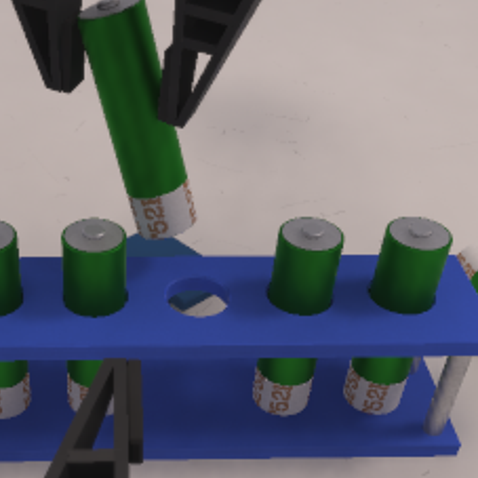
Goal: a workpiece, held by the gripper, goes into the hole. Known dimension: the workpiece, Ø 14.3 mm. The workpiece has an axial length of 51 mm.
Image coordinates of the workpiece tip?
(167, 225)

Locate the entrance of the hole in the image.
(197, 295)

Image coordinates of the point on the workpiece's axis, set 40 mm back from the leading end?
(122, 55)

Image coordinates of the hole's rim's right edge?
(229, 297)

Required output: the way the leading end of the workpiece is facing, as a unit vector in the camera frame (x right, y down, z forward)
[0.27, 0.77, 0.57]

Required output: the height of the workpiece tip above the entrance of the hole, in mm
10.5 mm

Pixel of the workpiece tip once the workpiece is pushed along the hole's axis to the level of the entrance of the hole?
(165, 261)

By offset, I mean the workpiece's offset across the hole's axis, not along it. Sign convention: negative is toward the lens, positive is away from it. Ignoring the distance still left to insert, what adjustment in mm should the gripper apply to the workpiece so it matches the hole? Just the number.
-12.5

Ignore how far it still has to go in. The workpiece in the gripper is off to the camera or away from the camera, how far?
Away from the camera, 12.5 mm.

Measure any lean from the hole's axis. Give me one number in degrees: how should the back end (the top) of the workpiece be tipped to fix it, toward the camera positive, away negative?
+5.0°

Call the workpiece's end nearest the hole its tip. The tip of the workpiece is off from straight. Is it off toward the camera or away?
toward

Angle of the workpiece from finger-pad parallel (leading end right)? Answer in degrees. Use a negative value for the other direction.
21.9

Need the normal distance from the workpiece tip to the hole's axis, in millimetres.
15.0 mm
